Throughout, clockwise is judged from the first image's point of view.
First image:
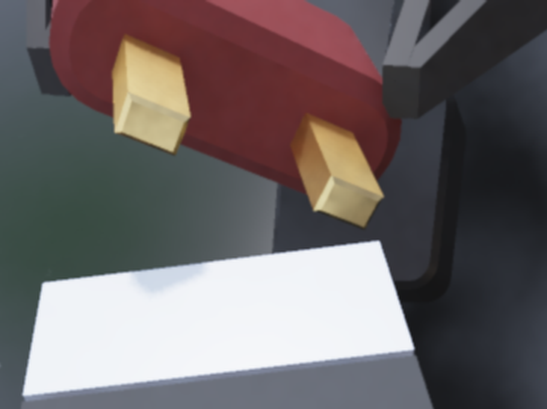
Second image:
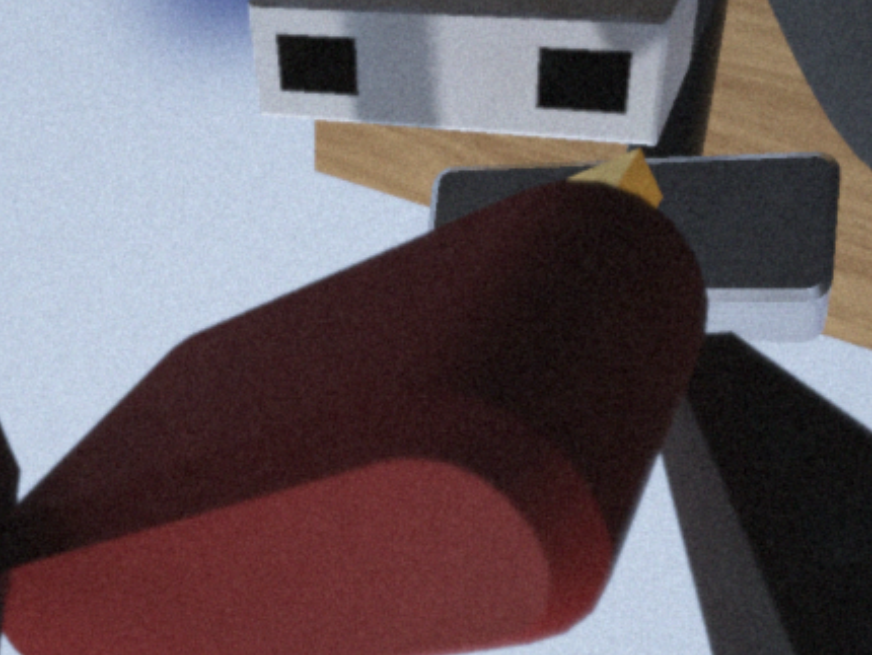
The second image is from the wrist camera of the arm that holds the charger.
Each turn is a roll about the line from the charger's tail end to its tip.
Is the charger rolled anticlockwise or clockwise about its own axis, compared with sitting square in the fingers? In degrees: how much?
clockwise, 28 degrees
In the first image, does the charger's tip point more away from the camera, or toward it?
toward
